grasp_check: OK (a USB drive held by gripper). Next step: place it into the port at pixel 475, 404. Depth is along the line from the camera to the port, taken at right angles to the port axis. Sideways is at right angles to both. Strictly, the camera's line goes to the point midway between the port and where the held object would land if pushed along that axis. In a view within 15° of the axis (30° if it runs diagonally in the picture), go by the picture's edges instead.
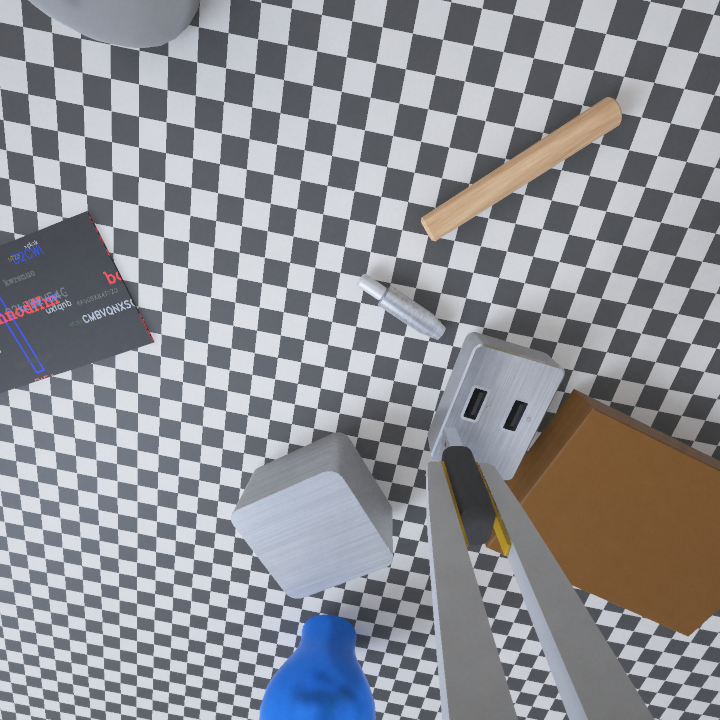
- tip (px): (447, 441)
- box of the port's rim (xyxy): [462, 387, 487, 420]
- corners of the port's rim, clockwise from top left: (475, 387), (487, 391), (475, 420), (462, 416)
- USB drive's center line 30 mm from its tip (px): (468, 503)
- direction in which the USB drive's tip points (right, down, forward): [-0.01, -0.43, 0.90]
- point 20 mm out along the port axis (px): (487, 430)
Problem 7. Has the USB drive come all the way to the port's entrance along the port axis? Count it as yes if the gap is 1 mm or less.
no
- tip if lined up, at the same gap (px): (482, 419)
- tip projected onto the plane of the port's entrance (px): (443, 424)
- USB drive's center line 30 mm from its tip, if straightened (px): (461, 495)
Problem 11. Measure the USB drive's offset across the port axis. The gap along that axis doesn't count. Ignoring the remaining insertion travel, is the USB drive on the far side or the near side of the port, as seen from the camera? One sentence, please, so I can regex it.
It is on the far side.
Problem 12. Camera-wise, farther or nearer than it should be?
Farther
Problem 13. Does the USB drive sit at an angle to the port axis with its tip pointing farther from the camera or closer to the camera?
closer
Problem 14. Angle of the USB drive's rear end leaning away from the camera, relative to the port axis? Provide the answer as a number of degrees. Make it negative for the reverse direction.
6.8
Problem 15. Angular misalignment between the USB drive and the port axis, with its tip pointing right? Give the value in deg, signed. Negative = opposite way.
-1.7
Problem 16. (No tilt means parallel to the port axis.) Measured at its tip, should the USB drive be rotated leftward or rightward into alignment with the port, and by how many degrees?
Rightward, 1.7°
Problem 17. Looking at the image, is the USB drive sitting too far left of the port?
Yes
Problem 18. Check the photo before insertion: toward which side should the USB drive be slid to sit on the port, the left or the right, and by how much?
The right, 13.8 mm
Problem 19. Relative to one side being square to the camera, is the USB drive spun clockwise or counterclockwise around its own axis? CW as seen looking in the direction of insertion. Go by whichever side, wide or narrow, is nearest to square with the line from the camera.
clockwise
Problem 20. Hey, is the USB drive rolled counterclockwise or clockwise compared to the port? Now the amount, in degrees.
counterclockwise, 13.3°
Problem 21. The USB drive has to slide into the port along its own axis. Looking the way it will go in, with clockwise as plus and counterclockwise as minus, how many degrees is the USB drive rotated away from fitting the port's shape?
-13.3°
